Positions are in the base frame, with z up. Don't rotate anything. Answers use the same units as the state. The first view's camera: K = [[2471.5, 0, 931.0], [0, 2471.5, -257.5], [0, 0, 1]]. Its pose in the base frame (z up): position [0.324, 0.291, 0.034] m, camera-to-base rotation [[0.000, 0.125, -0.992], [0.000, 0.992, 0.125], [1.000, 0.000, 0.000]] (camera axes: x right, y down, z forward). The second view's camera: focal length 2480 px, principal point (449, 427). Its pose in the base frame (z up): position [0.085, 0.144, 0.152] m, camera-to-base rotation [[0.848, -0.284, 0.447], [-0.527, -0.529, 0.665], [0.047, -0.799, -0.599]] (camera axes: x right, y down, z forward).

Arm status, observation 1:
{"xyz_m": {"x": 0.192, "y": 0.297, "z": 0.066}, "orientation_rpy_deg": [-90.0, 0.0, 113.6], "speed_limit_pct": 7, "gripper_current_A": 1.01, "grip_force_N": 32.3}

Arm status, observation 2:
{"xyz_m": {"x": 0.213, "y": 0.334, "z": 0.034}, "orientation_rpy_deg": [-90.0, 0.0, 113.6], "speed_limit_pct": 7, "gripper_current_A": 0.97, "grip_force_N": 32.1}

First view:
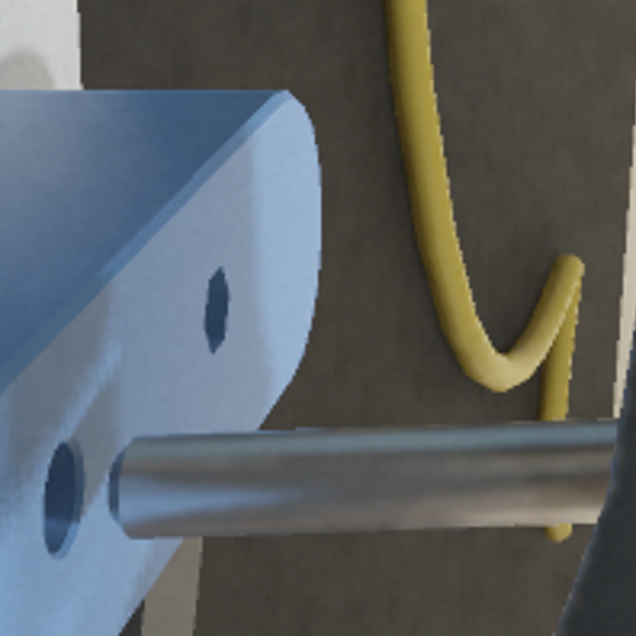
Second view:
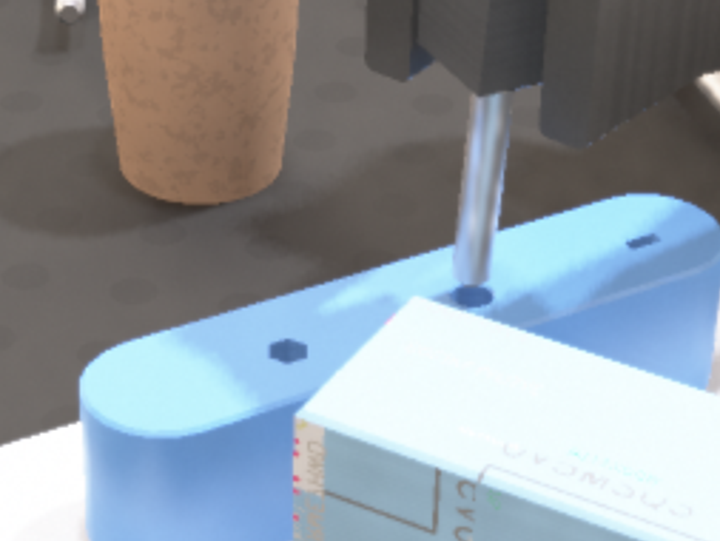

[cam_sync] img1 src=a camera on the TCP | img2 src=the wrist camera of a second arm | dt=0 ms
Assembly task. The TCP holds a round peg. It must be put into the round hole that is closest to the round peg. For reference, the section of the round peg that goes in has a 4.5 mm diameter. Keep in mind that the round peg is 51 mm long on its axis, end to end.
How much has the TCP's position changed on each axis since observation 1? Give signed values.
{"x": 0.021, "y": 0.037, "z": -0.032}

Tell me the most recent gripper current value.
0.97 A
